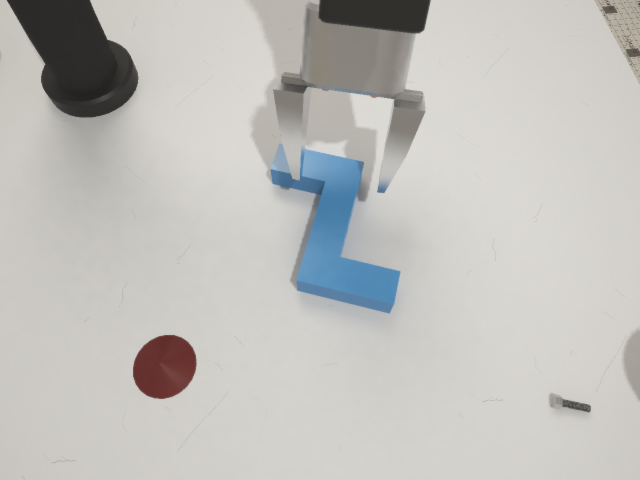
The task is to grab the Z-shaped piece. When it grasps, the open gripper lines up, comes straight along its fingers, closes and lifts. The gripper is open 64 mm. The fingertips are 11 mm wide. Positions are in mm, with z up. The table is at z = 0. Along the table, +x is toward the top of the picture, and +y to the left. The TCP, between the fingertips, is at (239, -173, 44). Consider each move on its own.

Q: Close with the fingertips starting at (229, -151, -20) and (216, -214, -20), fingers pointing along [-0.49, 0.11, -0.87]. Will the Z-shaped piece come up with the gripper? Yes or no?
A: No

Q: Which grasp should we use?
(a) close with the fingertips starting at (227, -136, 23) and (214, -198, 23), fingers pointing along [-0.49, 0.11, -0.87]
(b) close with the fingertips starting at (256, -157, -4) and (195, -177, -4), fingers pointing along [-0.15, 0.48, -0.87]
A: (a)

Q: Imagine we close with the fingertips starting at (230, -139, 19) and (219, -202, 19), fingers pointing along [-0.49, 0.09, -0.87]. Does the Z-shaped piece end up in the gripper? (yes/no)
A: yes
